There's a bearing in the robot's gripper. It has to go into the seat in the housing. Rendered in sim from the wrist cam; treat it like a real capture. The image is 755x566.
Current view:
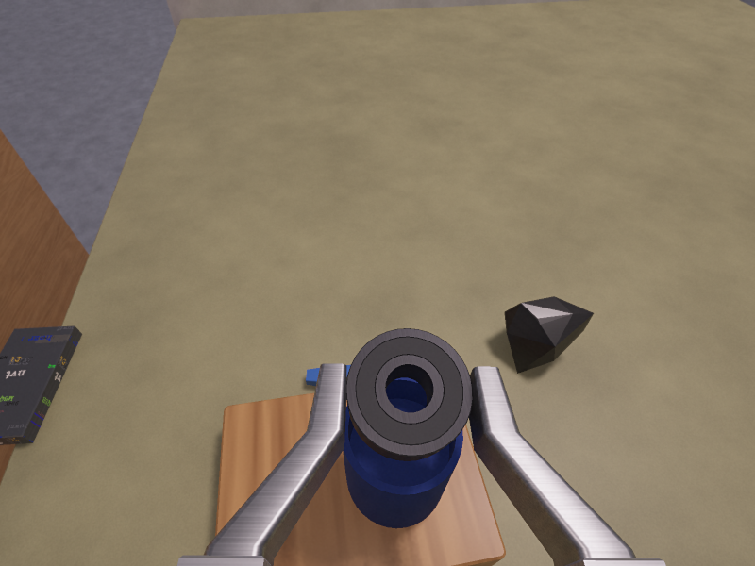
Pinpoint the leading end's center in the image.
[405, 399]
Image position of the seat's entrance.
[401, 428]
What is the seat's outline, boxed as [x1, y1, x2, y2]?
[348, 379, 455, 486]
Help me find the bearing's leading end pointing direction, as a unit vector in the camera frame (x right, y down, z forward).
[-0.01, 0.46, 0.89]
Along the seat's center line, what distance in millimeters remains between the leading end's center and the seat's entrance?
16.2 mm
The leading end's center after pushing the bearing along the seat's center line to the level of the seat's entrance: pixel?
[402, 420]
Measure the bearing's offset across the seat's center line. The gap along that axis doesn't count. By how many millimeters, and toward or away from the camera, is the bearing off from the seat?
3.0 mm away from the camera.
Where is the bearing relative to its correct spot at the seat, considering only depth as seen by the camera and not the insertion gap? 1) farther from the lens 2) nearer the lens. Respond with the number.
1
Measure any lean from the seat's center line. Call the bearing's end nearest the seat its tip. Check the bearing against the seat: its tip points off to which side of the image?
Left
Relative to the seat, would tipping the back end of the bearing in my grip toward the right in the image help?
No
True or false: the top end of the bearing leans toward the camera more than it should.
True
